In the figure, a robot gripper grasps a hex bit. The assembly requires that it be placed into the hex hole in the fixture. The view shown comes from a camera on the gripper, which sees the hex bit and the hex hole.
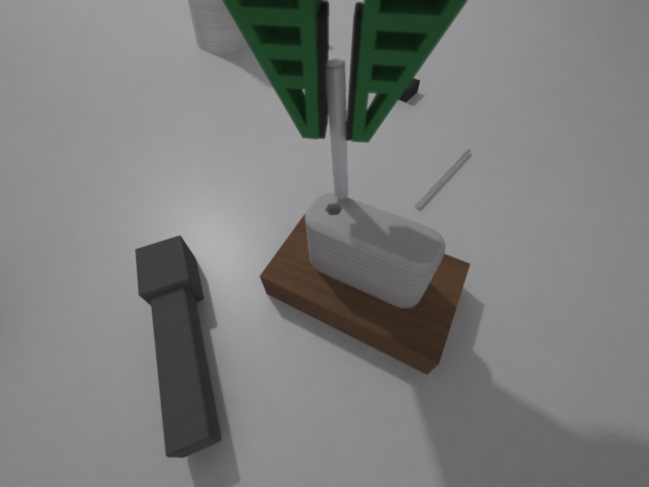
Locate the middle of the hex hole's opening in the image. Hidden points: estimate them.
(333, 209)
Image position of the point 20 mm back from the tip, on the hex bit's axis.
(339, 149)
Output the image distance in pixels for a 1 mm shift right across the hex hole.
2.8
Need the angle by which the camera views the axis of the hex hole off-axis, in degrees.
41°
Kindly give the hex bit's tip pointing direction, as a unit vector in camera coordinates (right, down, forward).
[0.08, 0.58, 0.81]
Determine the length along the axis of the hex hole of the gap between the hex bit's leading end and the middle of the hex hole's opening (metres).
0.0015 m
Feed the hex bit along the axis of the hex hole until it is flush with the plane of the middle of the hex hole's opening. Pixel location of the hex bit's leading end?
(341, 197)
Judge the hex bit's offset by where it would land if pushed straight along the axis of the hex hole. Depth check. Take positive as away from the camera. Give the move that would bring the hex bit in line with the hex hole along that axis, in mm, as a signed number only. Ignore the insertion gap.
-5.5
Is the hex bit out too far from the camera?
Yes
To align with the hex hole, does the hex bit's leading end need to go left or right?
left
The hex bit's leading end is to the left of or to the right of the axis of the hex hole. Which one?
right
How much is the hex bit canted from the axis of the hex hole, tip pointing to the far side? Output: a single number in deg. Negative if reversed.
-1
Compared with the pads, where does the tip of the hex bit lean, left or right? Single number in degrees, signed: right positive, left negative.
+5
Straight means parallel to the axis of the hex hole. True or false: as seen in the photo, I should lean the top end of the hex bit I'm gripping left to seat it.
False
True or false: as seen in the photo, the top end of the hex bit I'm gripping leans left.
True
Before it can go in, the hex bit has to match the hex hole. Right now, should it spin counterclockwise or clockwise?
clockwise
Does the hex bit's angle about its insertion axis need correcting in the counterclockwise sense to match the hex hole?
No.
